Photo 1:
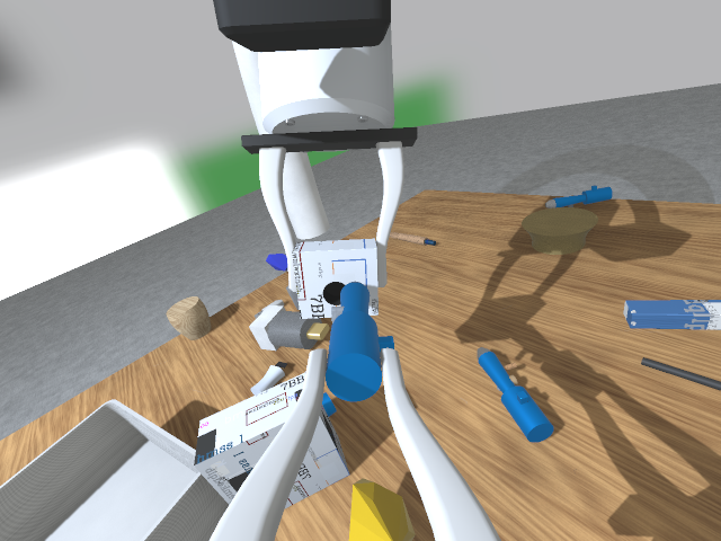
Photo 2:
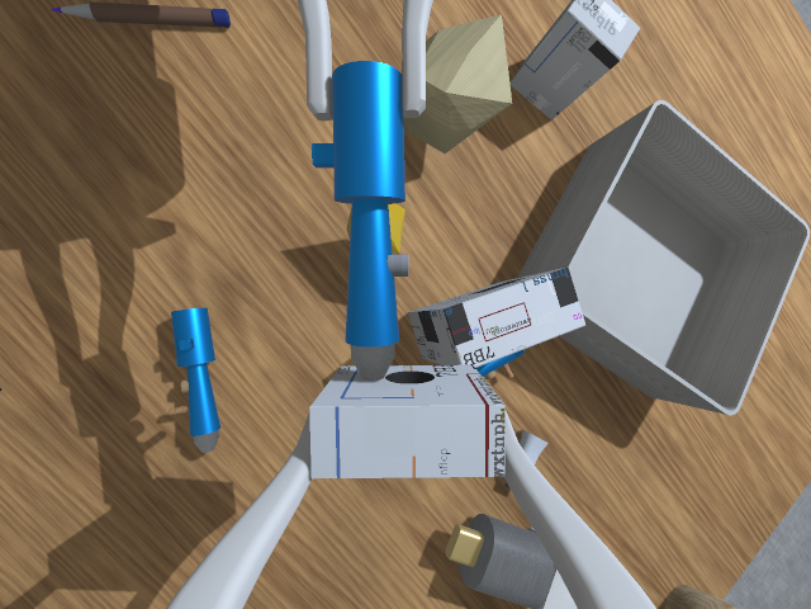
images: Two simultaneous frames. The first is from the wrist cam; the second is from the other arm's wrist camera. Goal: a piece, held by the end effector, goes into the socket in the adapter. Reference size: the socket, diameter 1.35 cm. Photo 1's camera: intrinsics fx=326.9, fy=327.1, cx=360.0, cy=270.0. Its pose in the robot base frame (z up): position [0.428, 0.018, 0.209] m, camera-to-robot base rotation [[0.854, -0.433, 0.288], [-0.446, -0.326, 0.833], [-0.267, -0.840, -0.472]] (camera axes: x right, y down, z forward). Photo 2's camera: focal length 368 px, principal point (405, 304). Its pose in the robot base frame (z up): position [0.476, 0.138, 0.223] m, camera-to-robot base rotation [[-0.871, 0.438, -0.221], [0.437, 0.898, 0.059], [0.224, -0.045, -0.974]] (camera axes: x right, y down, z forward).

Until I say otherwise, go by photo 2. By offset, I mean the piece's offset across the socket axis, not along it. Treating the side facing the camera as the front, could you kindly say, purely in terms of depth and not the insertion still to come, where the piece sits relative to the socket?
In front of it
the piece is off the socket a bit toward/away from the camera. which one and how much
toward, 2.6 mm
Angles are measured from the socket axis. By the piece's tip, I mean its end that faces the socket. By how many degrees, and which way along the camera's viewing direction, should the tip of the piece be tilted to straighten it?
5° toward the camera
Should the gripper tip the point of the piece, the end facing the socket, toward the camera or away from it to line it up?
Toward the camera
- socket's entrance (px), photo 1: (336, 293)
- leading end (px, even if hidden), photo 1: (355, 288)
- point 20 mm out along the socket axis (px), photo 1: (334, 313)
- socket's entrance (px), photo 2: (410, 377)
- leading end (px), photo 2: (373, 376)
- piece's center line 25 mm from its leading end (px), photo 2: (371, 285)
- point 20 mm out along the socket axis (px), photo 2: (409, 306)
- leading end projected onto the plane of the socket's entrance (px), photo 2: (373, 380)
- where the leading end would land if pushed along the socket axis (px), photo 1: (355, 287)
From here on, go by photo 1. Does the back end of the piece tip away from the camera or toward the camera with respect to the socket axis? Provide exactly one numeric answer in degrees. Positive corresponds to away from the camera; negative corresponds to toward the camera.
-5
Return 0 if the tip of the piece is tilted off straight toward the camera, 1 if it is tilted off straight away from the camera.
1
